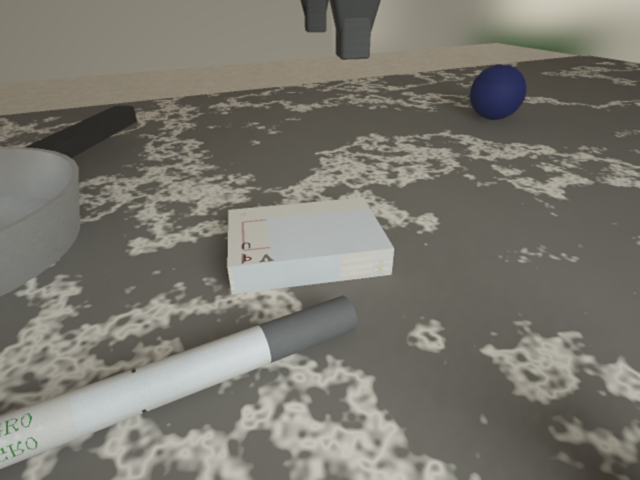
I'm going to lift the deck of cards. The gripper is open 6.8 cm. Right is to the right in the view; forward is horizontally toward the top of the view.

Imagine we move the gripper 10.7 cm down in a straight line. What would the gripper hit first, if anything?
The deck of cards
